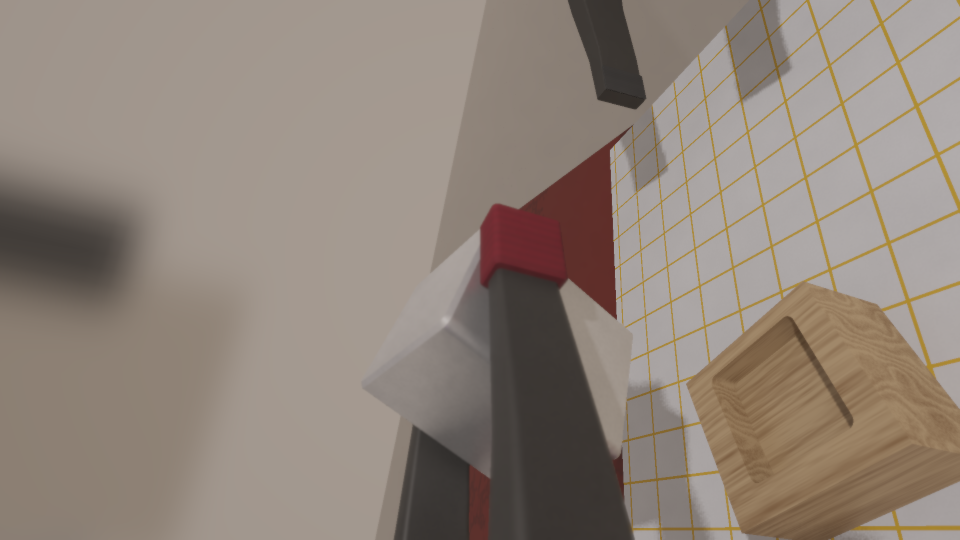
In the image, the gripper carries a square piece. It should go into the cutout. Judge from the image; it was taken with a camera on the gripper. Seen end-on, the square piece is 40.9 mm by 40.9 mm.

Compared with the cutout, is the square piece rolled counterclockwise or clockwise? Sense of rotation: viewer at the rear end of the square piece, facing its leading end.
Clockwise
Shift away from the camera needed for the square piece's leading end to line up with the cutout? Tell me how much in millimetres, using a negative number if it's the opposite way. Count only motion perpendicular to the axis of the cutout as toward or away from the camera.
4.7
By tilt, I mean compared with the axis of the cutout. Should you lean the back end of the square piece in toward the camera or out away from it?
away
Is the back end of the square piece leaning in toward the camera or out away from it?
toward
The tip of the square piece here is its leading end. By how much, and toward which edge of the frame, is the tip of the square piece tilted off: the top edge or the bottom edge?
24° toward the bottom edge
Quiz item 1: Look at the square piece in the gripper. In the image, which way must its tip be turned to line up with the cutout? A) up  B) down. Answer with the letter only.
A
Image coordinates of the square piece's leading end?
(574, 413)
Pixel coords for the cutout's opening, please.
(771, 398)
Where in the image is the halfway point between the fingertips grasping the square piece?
(478, 289)
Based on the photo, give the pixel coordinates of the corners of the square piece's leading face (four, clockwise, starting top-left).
(541, 383), (633, 337), (620, 457), (513, 492)
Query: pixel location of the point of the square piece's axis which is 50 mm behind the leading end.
(436, 306)
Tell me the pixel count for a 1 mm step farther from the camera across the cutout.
2.5
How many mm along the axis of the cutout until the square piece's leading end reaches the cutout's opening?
74.1 mm
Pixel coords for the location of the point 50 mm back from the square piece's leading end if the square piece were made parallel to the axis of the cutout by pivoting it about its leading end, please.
(400, 381)
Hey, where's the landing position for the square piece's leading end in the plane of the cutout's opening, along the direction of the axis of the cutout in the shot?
(778, 452)
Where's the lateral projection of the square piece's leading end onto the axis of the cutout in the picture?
(575, 354)
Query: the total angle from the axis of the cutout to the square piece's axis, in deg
24 degrees
